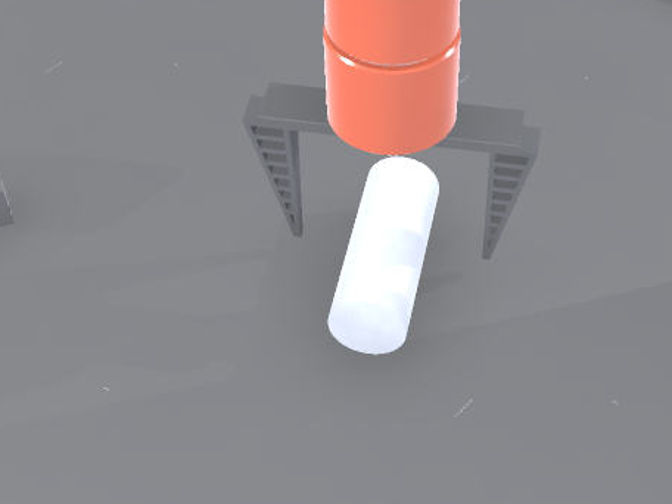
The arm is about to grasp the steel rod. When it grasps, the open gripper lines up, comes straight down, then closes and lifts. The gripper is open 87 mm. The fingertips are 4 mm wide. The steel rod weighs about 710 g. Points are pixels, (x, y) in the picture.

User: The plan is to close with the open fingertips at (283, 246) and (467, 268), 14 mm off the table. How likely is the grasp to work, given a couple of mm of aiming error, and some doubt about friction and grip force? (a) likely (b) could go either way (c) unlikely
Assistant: a
